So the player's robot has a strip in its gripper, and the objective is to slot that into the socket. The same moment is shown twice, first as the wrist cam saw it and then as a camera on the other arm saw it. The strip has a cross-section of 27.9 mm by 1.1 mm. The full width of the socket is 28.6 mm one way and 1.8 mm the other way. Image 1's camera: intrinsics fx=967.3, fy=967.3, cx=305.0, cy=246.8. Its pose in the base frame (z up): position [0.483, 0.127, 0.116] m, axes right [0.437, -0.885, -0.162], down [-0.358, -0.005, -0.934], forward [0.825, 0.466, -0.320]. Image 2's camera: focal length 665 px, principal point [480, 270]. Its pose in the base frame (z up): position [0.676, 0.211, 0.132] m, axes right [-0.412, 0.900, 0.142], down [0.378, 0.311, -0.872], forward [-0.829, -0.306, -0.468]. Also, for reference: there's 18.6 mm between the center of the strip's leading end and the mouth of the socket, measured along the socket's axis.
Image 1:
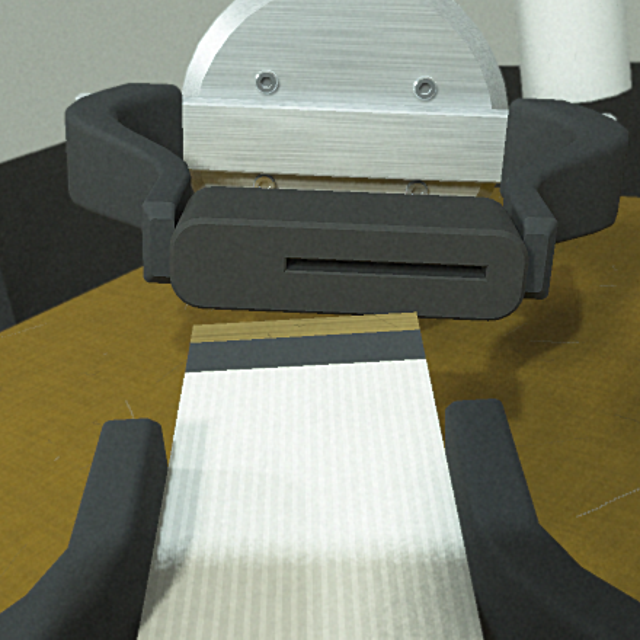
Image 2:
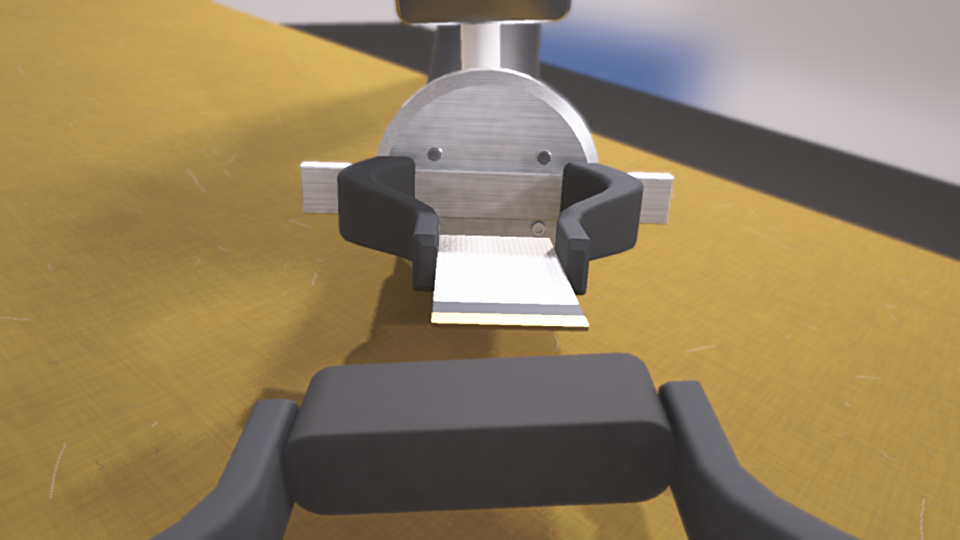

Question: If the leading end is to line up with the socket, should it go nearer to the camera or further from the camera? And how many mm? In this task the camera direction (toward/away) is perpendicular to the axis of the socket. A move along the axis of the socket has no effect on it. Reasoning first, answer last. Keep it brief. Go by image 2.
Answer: Image 2: leading end at [510, 326], socket at [443, 392]
Image 1: leading end at [304, 322], socket at [386, 269]
Let g be the gap along the axis, d the offset away from image 2's camera, and s the offset to the right in image 2
s ≈ 11.1 mm
In image 2 it looks 12.3 mm out along the axis: 0.61 g - 0.79 d + 0.07 s = 12.3
In image 1 it looks 5.3 mm out along the axis: 0.37 g + 0.92 d - 0.12 s = 5.3
Solving: g = 18.6 mm, d = -0.3 mm
Answer: Further, 0.3 mm

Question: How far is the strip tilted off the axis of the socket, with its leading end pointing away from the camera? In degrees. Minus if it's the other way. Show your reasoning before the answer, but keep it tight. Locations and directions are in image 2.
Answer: Leading end at [510, 326]
50 mm back along its center line: [495, 242]
If it were straight, that would be at [502, 218]
The difference has a component of 23.3 px further from the camera
At about 3.72 px/mm, that's 23.3 / 3.72 = 6.3 mm
Its rear end leans asin(6.3 / 50) = 7° that way, so its leading end points nearer to the camera
Answer: -7

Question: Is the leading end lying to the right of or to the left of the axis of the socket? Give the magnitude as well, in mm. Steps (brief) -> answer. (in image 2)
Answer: Leading end at [510, 326], socket at [443, 392]
Gap along the axis ≈ 18.6 mm
Pushed straight in, it lands at [515, 391]
Its miss has a component of 72.5 px to the right
Scale that way ≈ 6.54 px/mm
Offset = 72.5 / 6.54 = 11.1 mm
Answer: Right, 11.1 mm

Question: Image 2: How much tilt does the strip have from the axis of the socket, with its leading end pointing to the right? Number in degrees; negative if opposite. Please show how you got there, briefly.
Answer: Leading end at [510, 326]
50 mm back along its center line: [495, 242]
If it were straight, that would be at [502, 218]
The difference has a component of 6.2 px to the left
At about 4.05 px/mm, that's 6.2 / 4.05 = 1.5 mm
Its rear end leans asin(1.5 / 50) = 2° that way, so its leading end points to the right
Answer: 2

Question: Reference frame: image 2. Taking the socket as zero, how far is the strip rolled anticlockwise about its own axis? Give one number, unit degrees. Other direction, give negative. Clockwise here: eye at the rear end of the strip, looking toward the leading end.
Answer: 6
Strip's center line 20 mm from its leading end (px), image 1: [305, 422]
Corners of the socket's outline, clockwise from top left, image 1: [286, 259], [486, 267], [485, 279], [286, 270]
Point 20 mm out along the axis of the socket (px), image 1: [394, 329]
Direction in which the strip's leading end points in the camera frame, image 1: [-0.01, -0.46, 0.89]
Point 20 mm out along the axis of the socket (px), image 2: [448, 324]
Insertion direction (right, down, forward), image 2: [0.00, 0.45, -0.89]
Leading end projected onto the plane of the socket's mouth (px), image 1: [308, 267]

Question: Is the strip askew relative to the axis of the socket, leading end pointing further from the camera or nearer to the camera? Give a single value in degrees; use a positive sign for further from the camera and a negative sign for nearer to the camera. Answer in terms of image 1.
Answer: -7

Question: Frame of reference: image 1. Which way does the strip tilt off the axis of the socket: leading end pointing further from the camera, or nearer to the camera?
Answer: Nearer
